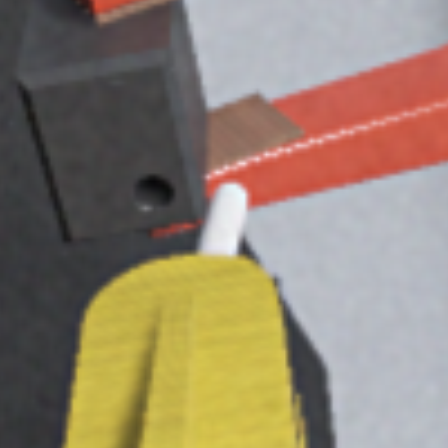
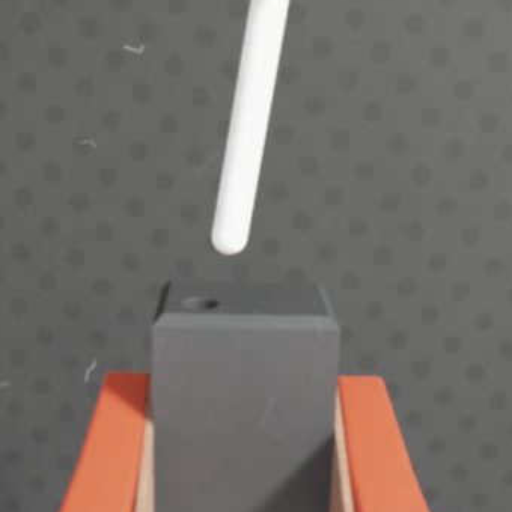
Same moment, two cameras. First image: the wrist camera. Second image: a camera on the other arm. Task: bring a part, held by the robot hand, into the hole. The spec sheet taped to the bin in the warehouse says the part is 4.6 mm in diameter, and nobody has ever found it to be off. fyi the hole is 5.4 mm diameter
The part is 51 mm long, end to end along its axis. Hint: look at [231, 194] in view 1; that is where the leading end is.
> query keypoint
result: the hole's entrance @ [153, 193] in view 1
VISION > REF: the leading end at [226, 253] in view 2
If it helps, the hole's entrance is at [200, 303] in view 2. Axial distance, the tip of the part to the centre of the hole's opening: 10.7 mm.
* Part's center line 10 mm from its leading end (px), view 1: [223, 225]
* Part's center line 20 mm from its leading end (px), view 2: [252, 101]
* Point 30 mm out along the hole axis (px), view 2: [201, 99]
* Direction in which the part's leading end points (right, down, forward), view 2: [-0.16, 0.97, 0.21]
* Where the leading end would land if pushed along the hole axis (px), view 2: [225, 328]
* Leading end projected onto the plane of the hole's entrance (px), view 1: [230, 155]

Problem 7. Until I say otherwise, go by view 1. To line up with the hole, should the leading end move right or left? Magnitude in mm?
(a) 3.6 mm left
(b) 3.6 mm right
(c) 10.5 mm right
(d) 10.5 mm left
d

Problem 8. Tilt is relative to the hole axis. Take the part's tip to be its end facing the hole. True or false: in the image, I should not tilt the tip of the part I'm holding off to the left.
False

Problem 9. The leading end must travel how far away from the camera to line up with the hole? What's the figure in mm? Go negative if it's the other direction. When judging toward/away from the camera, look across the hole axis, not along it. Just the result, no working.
6.1

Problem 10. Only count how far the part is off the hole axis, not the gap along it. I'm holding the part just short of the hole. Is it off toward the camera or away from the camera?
It's off toward the camera.

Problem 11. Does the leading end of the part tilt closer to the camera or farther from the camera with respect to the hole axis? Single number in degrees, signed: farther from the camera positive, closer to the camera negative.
7
